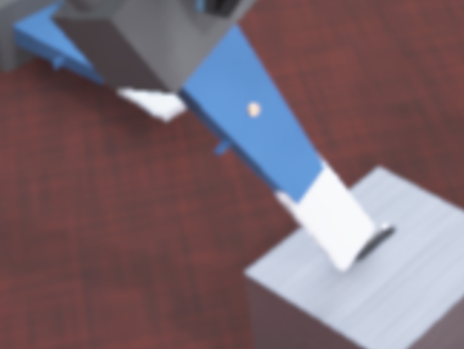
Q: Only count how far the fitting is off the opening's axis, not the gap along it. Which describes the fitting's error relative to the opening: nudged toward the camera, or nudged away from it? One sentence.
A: It's nudged toward the camera.
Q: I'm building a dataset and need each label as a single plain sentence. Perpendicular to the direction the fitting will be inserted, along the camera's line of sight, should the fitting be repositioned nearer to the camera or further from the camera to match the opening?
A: It should be repositioned further from the camera.
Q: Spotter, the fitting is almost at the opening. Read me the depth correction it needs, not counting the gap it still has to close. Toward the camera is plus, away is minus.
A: -2.5 mm
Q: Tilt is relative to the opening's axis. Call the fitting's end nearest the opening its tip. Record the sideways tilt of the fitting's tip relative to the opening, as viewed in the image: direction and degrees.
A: Right, 28°
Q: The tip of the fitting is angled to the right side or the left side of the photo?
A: It is angled to the right side.
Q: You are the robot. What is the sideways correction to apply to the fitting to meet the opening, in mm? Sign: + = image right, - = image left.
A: +2.5 mm
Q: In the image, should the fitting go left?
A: No
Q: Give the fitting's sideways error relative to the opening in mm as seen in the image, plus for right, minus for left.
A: -2.5 mm
